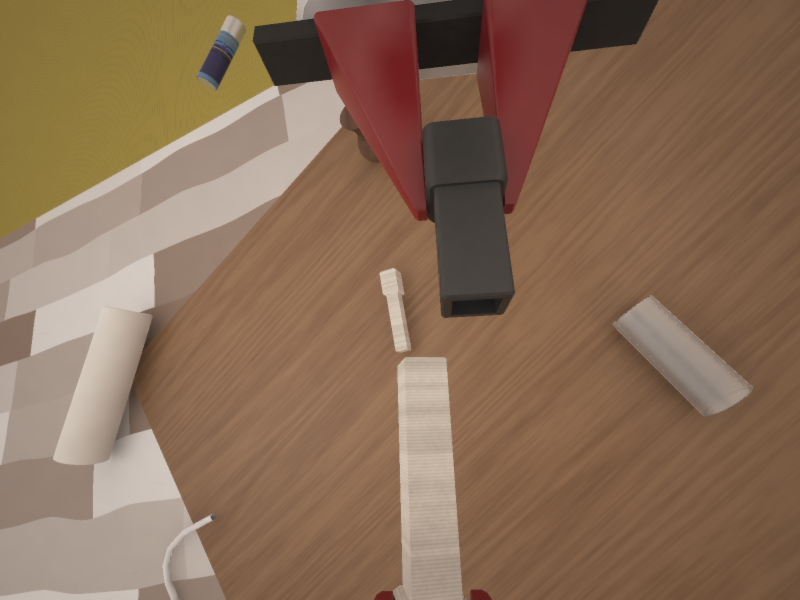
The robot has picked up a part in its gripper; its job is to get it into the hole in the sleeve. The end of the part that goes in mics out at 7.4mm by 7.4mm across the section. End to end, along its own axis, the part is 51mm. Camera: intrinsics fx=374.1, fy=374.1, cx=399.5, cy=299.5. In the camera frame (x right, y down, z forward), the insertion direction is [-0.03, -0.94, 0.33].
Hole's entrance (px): (475, 307)
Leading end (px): (420, 360)
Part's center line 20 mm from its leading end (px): (426, 481)
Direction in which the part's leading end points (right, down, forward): [-0.03, -0.94, 0.33]
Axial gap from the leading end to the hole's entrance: 8 mm
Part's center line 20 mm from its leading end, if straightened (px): (426, 481)
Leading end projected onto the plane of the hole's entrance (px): (418, 316)
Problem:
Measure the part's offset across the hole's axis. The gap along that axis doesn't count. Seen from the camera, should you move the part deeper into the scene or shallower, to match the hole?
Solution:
Shallower
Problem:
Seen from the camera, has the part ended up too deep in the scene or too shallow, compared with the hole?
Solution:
Too deep
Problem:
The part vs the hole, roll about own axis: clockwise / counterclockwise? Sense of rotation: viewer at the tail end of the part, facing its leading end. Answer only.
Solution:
Clockwise
